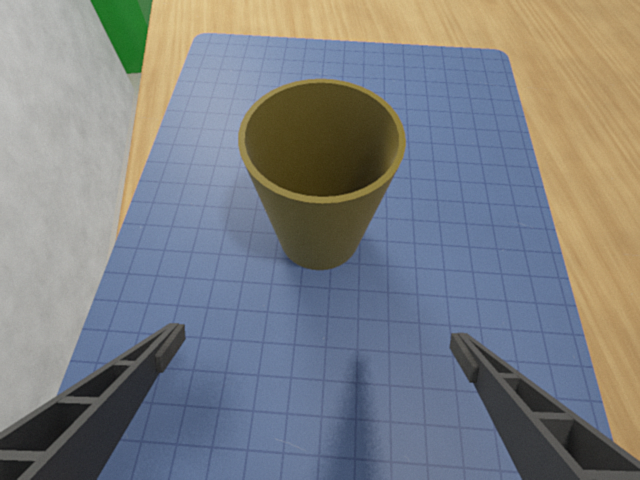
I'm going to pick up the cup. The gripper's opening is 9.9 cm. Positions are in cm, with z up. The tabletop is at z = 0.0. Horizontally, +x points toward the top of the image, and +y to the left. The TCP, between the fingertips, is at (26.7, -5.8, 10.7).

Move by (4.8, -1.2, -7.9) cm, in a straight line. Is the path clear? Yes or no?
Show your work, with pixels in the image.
Path of the gripper's tip: (317, 335) to (336, 292)
Height above the table: 10.7 cm to 2.8 cm
Nothing is in the way.
Answer: Yes
